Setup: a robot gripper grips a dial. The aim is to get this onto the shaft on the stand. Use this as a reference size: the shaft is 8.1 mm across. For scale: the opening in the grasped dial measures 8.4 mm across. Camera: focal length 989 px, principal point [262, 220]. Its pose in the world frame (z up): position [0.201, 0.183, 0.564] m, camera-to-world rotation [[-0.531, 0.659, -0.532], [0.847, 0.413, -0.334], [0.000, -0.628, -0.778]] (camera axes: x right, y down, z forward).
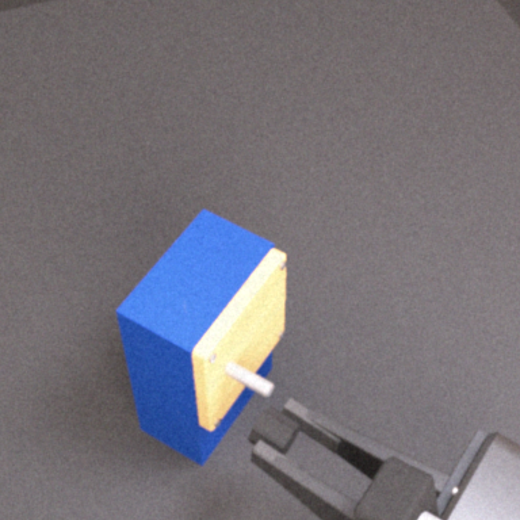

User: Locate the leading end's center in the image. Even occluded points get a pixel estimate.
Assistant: [259, 423]
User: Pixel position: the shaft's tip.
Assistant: [270, 391]
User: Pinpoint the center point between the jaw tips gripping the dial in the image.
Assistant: [270, 428]
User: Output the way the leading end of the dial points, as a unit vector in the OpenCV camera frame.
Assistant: [-0.83, -0.49, 0.27]
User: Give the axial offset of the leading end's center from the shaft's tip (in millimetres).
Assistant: 2.6 mm
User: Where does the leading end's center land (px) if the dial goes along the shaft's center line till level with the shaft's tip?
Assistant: [255, 420]
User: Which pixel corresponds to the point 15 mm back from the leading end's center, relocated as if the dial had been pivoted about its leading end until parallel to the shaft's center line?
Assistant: [283, 437]
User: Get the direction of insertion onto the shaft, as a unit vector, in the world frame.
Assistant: [0.00, -1.00, 0.00]
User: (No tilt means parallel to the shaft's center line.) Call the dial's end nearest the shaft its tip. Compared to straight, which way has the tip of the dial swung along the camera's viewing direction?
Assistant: Toward the camera
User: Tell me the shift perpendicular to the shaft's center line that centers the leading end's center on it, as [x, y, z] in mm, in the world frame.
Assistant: [-15.4, 0.0, 8.2]
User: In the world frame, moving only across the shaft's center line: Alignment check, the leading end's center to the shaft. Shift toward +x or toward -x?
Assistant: -x
